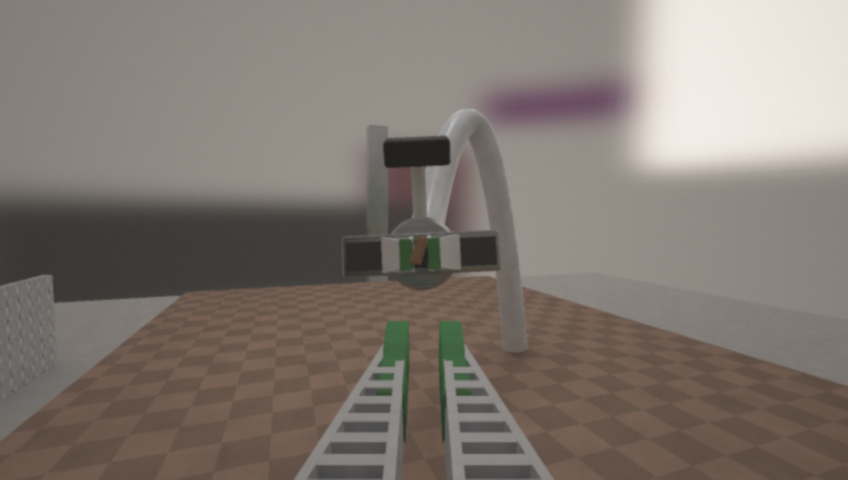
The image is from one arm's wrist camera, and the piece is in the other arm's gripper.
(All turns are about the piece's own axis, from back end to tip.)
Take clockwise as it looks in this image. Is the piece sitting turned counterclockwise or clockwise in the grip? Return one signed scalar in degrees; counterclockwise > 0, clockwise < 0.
-18.6
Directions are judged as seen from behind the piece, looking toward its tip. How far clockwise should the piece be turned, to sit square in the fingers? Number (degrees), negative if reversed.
18.6
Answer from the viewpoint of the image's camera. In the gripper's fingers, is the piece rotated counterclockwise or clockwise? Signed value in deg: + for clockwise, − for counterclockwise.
18.6
